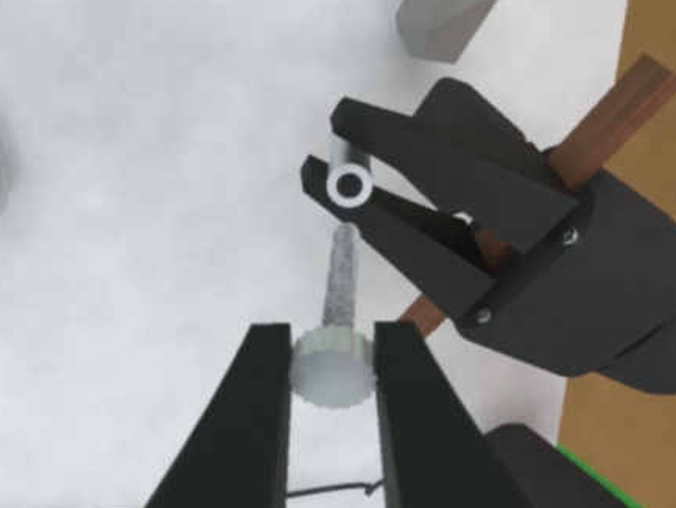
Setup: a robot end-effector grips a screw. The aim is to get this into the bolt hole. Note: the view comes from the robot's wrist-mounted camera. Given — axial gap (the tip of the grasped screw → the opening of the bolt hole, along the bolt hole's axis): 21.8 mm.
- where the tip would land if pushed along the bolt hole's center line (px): [347, 188]
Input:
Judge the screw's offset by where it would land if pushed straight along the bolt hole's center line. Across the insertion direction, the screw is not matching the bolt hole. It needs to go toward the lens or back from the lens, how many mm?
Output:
Toward the lens, 0.7 mm.
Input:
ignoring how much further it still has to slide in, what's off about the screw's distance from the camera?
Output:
it's too far
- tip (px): [347, 234]
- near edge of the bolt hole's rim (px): [349, 172]
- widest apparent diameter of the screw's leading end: 26 px
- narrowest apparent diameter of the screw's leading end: 23 px
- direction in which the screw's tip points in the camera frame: [0.08, -0.71, 0.70]
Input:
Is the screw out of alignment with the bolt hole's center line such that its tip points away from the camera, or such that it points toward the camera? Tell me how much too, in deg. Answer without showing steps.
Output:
toward, 1°
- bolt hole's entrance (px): [349, 186]
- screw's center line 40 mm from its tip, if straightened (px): [344, 362]
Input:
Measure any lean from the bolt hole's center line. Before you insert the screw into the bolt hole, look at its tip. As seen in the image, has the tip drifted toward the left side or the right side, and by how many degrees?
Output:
The right side, 3 degrees
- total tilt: 3°
